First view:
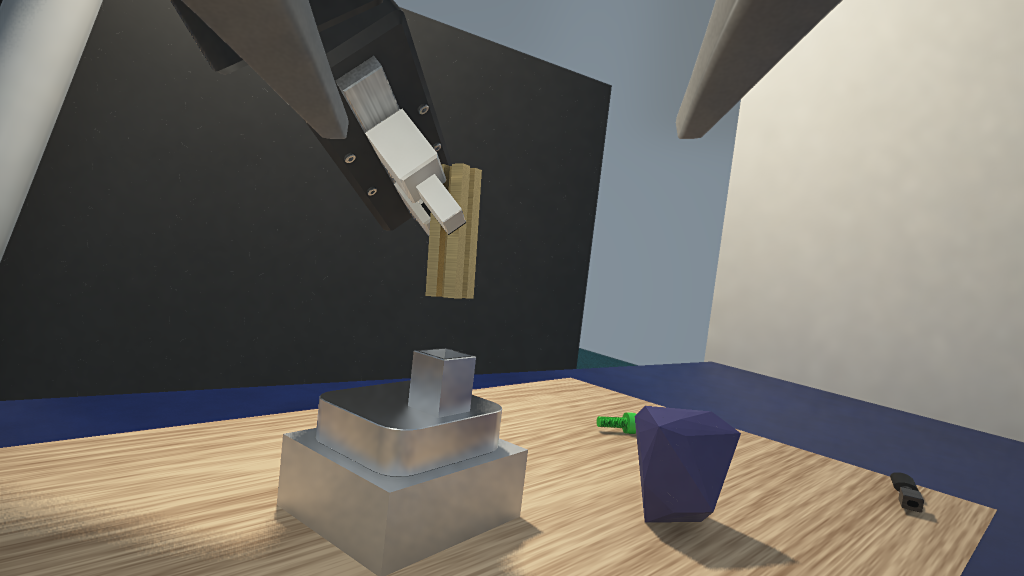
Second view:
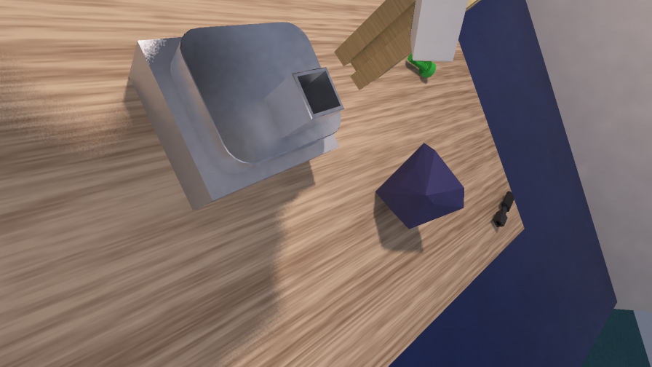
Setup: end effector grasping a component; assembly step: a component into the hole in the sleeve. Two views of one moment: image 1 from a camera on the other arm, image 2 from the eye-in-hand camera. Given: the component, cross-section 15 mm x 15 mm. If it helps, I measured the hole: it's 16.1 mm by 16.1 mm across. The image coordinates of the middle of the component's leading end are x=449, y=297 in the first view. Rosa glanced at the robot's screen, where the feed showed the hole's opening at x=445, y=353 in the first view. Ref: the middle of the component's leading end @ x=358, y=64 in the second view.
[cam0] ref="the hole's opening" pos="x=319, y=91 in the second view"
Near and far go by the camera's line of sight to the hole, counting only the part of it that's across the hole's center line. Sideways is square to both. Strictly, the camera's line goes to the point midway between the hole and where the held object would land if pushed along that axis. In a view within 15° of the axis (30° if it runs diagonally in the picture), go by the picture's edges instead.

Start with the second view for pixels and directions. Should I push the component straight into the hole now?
No. Tilt the component's tail end 4 deg toward the bottom of the picture, pivoting on its tip. Turn it 11 deg clockwise, as seen from its tail end. Move the component 2.0 mm to the far side. Then slide it straight in.
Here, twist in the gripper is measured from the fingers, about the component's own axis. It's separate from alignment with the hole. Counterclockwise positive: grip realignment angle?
+25°
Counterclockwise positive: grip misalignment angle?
-25°
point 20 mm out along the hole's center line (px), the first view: x=449, y=308
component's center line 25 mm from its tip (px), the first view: x=453, y=239
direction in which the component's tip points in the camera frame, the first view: [-0.07, 1.00, 0.01]
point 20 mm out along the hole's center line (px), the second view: x=351, y=68
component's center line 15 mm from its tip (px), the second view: x=389, y=38
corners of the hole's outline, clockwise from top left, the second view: x=297, y=76, x=325, y=70, x=340, y=105, x=313, y=114
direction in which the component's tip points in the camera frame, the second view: [-0.57, 0.27, 0.78]
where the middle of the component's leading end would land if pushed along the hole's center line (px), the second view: x=317, y=94
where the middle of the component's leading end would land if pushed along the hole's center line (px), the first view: x=443, y=354
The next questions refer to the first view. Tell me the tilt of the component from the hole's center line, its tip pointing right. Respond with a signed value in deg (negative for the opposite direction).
3
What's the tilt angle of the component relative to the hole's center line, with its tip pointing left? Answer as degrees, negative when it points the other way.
-3
